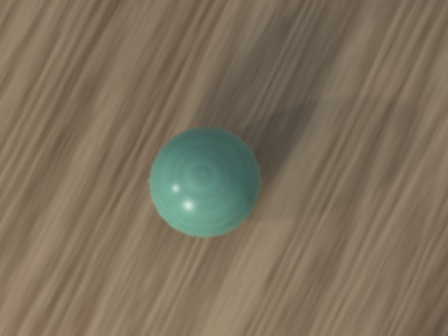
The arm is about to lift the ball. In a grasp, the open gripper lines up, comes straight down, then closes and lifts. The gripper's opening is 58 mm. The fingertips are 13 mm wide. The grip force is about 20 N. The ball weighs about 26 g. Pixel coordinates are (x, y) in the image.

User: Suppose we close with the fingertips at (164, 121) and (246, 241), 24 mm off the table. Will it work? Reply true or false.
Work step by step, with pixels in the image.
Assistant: Way in: clear.
The fingers overlap it by 20 mm from their tips.
Width at the pads: 43 mm
Once gripped, the pads press on it about 10° from head-on.
Weight: about 26 g
Center of mass: (205, 181), 1 mm horizontally from the middle of where it's gripped
The pads can hold that.
Answer: true
